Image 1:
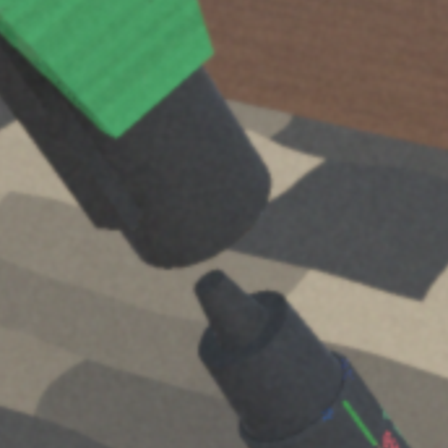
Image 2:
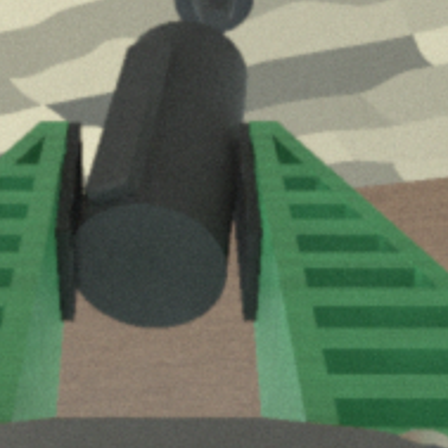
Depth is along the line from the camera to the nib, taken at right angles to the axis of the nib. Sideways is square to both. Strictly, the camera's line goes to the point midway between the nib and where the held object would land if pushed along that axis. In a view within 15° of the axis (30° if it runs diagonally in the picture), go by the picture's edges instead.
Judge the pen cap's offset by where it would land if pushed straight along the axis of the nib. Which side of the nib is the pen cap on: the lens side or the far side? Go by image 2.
the far side

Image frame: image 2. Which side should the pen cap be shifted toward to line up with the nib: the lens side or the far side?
the lens side

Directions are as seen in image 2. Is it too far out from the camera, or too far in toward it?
Too far out from the camera, 2.9 mm.

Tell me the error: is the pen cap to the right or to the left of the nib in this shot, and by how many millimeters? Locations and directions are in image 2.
To the left, 4.9 millimeters

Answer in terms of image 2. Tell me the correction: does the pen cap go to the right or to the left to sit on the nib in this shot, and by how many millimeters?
To the right, 4.9 millimeters

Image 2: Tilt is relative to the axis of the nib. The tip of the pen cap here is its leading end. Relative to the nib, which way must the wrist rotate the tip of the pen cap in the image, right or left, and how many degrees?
Left, 7 degrees

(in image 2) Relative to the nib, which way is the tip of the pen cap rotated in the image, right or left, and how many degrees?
Right, 7 degrees

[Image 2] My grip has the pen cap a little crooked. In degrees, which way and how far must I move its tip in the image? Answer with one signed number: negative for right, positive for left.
7°
